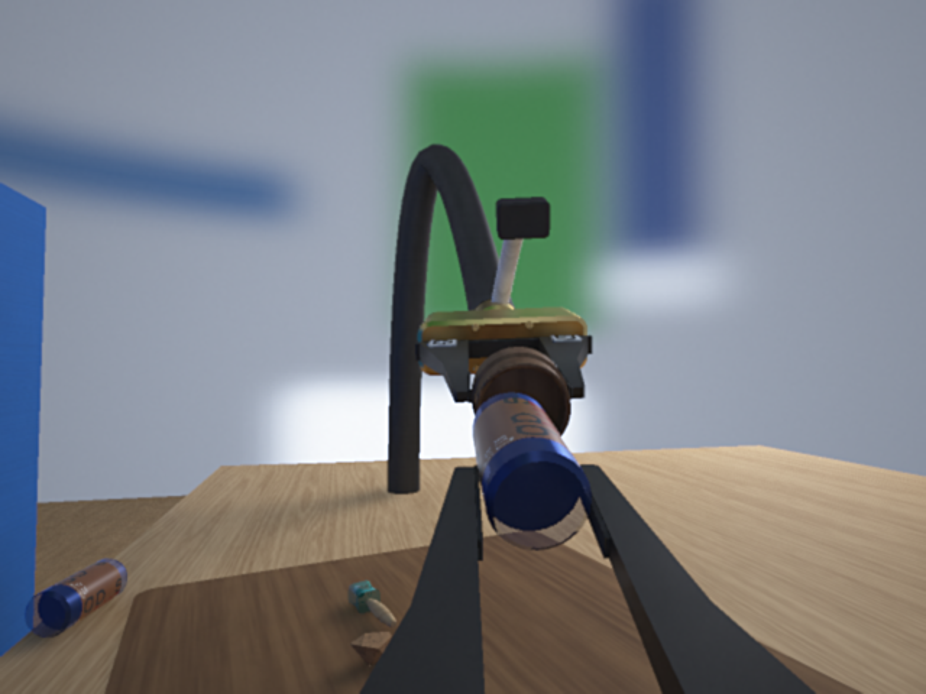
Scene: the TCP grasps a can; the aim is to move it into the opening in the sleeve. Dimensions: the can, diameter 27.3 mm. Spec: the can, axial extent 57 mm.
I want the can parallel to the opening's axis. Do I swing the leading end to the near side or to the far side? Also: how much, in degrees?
Far side, 2°

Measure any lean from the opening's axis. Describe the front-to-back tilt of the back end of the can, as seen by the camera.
Leaning away from the camera
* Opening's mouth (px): (523, 410)
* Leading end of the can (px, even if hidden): (509, 428)
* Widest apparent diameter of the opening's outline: 85 px
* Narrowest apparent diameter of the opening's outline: 81 px
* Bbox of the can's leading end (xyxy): [476, 396, 541, 458]
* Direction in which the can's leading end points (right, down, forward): [-0.05, -0.18, 0.98]
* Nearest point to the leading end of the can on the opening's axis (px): (528, 427)
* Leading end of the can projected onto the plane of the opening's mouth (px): (505, 411)
